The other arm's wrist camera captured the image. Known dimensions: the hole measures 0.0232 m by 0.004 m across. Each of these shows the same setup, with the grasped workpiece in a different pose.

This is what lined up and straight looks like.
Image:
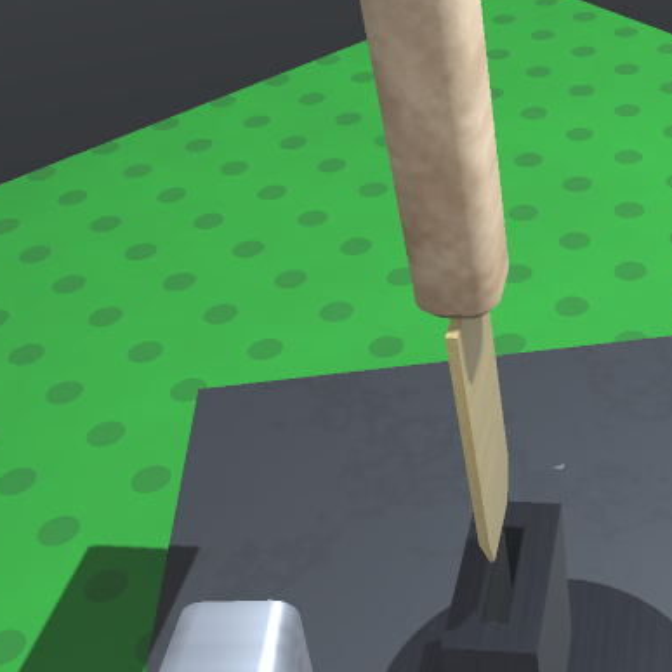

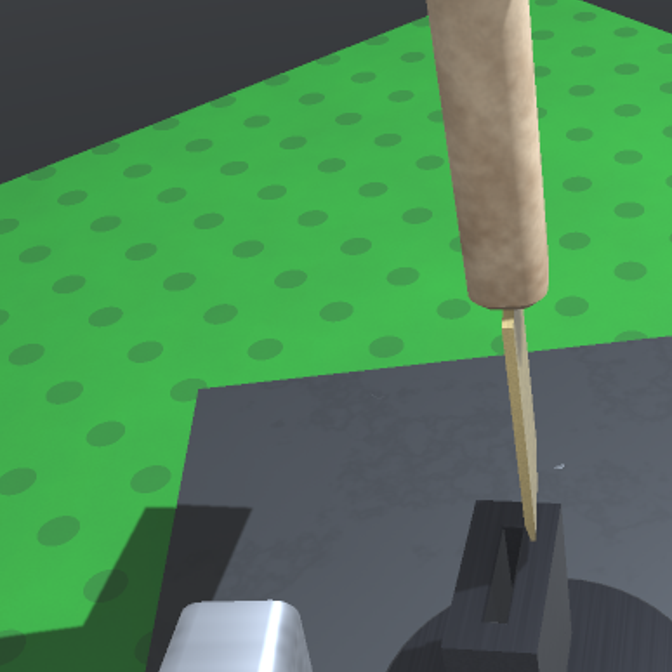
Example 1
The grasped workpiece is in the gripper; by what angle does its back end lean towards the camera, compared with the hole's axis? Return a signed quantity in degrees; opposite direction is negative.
0
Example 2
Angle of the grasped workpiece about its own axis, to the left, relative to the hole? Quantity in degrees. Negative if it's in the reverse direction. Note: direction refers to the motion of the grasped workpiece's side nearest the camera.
-7

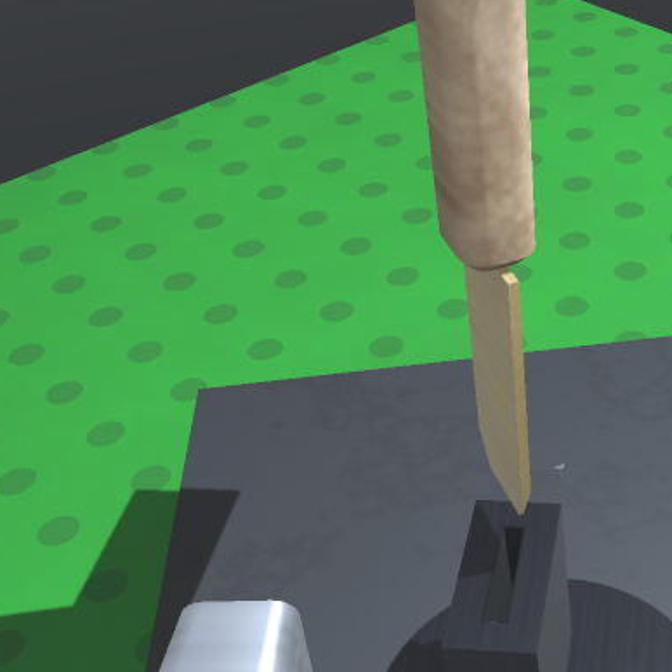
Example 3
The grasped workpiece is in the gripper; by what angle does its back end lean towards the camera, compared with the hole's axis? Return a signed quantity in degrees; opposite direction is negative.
-2
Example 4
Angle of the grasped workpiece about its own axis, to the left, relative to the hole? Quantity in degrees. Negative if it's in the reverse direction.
-31

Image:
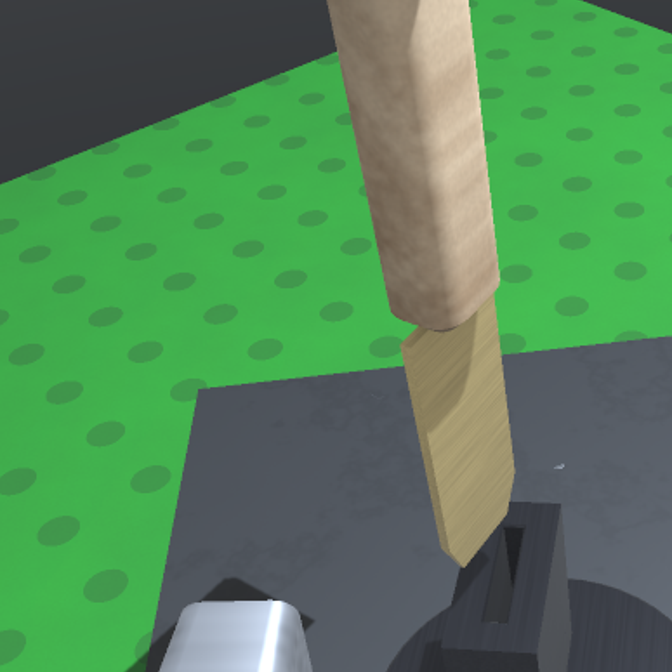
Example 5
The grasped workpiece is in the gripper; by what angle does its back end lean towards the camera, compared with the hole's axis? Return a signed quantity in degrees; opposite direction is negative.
1
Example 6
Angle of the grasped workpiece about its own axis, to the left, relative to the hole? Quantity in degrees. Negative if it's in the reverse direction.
23

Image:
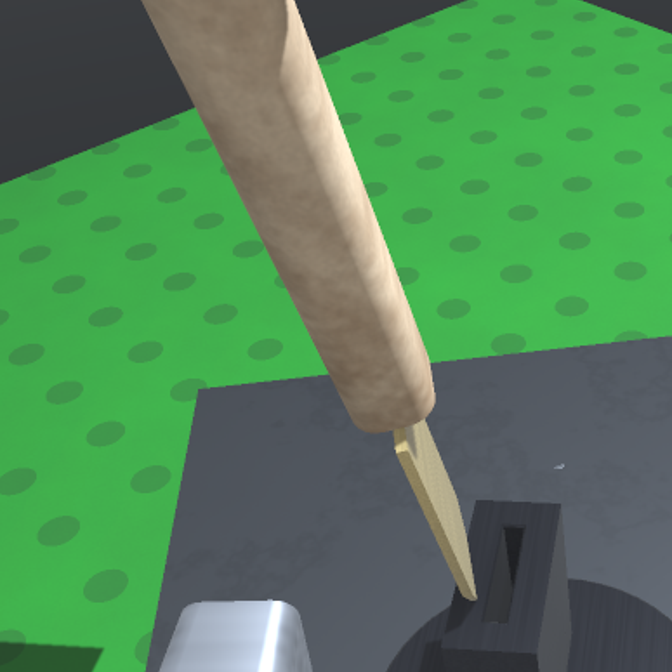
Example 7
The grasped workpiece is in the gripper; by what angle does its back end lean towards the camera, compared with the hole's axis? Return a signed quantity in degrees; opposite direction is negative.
10
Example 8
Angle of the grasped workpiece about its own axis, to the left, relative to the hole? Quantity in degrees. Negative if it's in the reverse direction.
-16

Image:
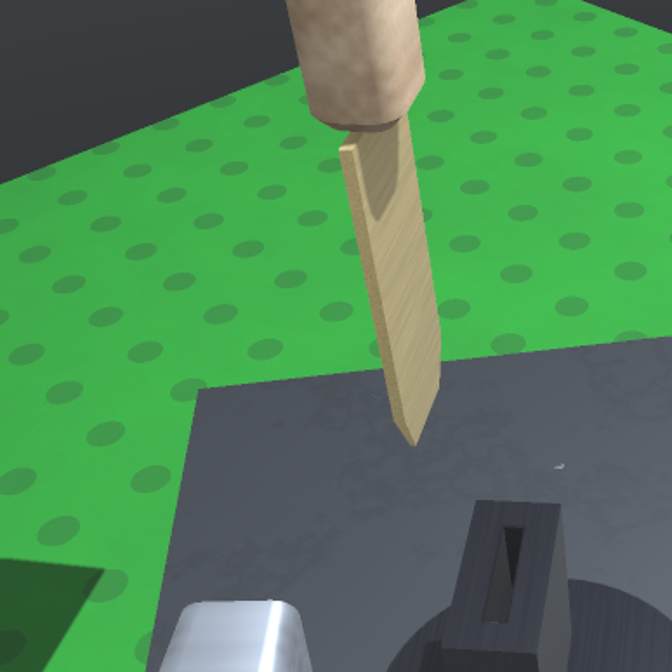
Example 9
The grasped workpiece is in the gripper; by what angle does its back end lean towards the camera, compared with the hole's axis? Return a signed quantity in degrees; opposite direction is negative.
0
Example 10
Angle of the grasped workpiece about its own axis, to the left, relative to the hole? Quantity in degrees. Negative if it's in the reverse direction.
3

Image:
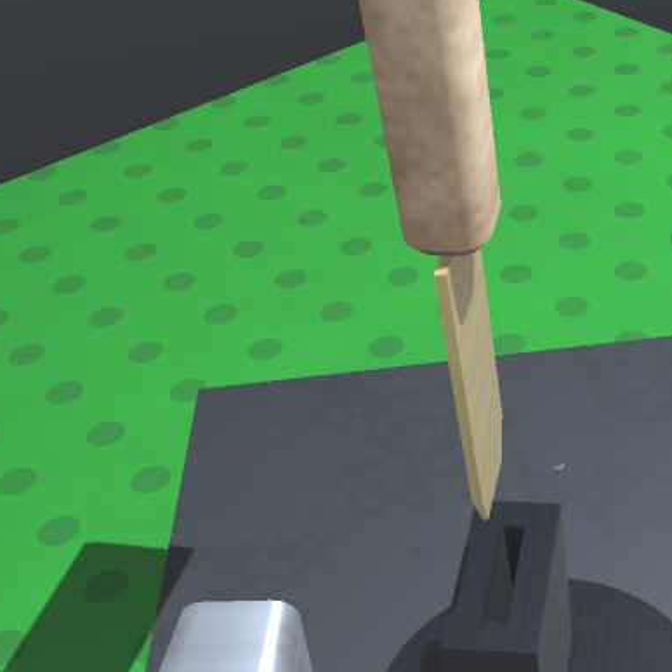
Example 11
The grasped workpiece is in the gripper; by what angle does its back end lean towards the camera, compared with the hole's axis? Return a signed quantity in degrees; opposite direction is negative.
0
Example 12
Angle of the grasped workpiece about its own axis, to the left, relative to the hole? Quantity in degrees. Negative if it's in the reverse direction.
0

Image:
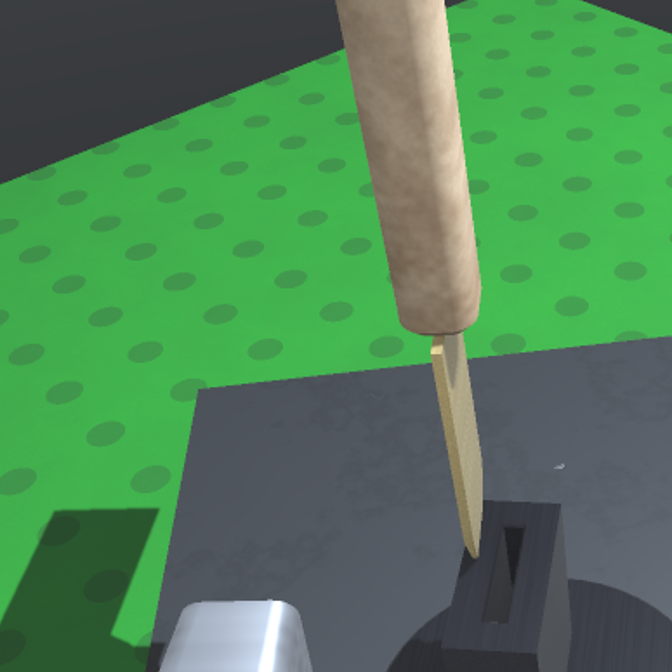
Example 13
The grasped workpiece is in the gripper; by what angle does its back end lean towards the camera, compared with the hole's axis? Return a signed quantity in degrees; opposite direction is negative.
0
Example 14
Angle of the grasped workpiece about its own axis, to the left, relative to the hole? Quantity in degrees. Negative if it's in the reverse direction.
-6
